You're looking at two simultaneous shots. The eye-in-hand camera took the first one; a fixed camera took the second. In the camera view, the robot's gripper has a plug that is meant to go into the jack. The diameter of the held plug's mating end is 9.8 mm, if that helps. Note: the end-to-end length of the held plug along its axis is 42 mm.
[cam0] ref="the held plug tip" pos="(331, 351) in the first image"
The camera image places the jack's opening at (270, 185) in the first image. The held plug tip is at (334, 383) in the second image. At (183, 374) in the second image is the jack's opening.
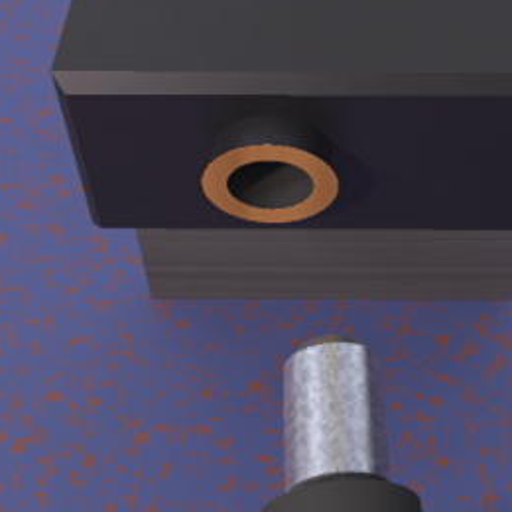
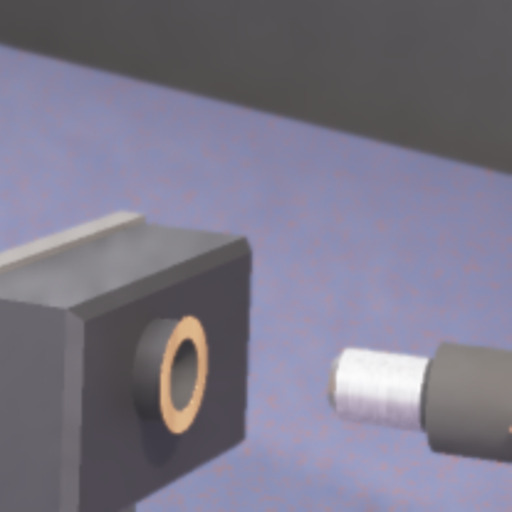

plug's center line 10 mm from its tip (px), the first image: (337, 462)
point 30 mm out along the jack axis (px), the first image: (248, 480)
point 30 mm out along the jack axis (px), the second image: (398, 409)
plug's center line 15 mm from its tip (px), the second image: (446, 398)
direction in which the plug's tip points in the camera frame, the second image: [-0.88, -0.05, 0.48]
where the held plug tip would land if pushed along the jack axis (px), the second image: (205, 362)
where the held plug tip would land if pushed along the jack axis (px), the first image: (334, 184)
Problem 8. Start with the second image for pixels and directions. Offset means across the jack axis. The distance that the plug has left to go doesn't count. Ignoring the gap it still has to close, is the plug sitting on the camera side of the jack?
No
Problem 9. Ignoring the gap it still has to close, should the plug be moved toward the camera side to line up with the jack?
Yes
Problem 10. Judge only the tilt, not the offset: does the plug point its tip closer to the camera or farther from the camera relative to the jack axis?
closer
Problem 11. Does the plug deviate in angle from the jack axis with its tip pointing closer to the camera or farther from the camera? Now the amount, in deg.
4 degrees closer
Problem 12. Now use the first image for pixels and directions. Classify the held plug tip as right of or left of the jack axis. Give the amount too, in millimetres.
7.4 mm right
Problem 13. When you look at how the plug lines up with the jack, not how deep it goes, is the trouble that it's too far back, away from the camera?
No
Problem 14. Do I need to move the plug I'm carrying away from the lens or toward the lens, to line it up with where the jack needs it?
I need to move it away from the lens.
